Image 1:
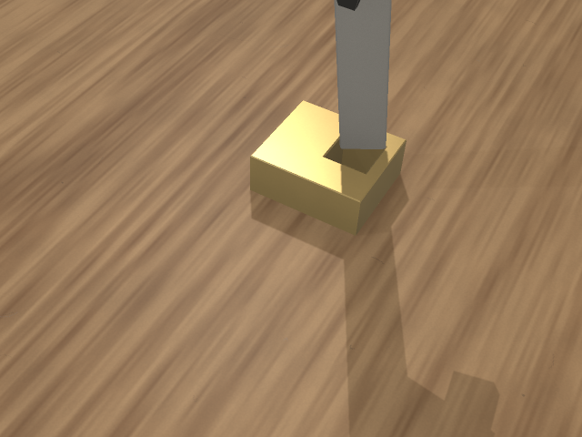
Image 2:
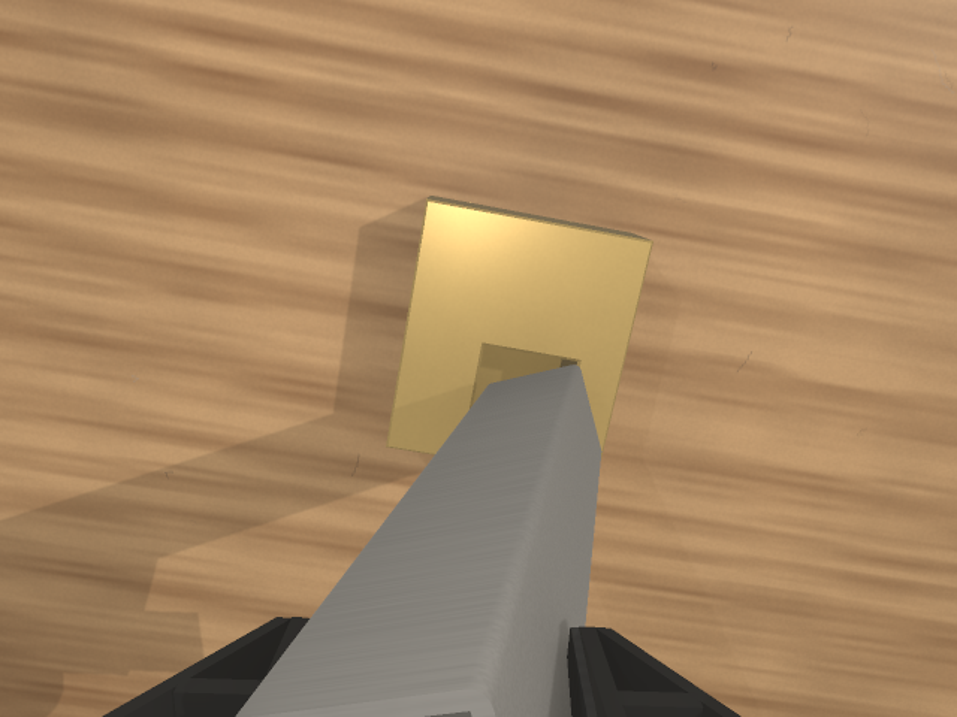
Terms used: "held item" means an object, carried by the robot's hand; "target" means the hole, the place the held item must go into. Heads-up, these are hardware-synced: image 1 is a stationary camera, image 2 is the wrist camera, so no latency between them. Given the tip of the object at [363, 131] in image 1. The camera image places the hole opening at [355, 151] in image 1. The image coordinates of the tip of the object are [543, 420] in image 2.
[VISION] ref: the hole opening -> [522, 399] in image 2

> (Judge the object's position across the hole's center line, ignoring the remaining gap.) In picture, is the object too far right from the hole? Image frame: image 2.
Yes

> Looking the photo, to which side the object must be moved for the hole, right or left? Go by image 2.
Left

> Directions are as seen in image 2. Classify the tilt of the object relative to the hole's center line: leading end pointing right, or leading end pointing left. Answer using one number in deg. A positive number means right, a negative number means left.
+11

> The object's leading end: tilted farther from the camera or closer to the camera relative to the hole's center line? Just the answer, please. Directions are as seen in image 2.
farther

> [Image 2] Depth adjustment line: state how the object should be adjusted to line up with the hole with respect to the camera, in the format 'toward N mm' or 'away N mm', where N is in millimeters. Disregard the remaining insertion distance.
toward 2.6 mm

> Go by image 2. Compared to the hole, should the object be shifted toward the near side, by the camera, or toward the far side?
Toward the near side, 2.6 mm.

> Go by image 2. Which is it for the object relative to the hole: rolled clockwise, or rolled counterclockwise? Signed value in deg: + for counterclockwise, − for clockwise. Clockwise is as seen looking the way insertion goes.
+26

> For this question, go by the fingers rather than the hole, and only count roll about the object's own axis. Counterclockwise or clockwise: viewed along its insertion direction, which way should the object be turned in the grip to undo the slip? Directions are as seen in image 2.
It should be turned clockwise in the grip.
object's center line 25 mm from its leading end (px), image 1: [363, 92]
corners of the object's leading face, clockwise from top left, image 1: [341, 113], [385, 113], [386, 149], [339, 149]
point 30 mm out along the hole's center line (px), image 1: [362, 97]
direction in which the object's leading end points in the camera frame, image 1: [0.08, 0.55, 0.83]
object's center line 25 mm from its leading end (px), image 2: [528, 460]
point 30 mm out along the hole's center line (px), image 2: [534, 449]
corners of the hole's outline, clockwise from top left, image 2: [484, 345], [577, 362], [558, 450], [467, 435]
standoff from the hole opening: 9.4 mm
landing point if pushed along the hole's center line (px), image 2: [539, 406]
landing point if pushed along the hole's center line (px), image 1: [360, 147]

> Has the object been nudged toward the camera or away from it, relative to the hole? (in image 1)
Away from it

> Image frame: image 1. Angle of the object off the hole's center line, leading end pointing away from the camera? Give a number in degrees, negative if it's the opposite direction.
+11

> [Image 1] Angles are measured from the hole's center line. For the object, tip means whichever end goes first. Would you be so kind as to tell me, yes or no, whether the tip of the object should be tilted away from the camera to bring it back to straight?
No
